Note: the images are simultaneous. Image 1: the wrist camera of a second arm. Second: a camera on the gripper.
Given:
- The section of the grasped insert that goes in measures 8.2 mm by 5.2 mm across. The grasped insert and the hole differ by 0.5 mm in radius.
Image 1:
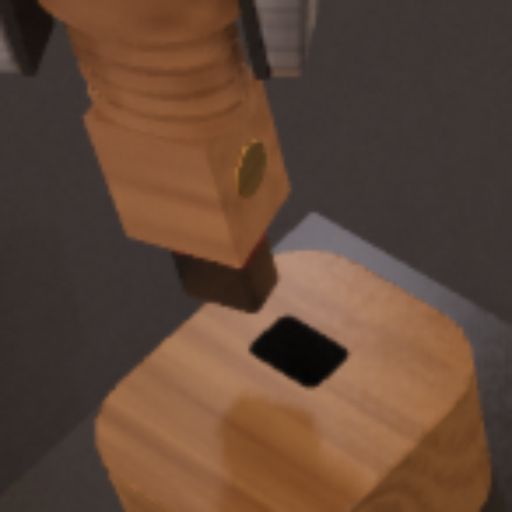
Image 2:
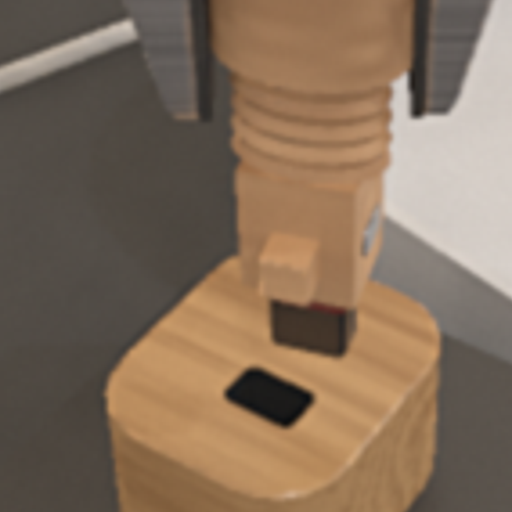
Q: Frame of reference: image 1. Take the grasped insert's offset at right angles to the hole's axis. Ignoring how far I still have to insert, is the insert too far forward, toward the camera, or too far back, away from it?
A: It's too far back.

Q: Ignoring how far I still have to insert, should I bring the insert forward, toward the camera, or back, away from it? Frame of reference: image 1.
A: I should bring it forward.

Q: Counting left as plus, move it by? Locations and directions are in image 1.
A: -4.3 mm

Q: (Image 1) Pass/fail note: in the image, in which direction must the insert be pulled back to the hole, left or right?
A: Right

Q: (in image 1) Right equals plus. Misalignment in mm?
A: -4.3 mm

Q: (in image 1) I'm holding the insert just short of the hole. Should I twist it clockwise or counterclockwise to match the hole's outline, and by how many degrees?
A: Clockwise, 15.8 degrees.

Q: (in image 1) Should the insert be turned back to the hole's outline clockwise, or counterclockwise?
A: clockwise

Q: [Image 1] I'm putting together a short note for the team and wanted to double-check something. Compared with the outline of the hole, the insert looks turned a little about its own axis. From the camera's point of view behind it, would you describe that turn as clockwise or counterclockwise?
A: Counterclockwise

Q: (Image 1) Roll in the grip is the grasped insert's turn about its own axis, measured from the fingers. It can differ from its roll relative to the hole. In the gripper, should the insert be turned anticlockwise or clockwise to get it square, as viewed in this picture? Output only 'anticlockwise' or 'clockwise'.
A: anticlockwise
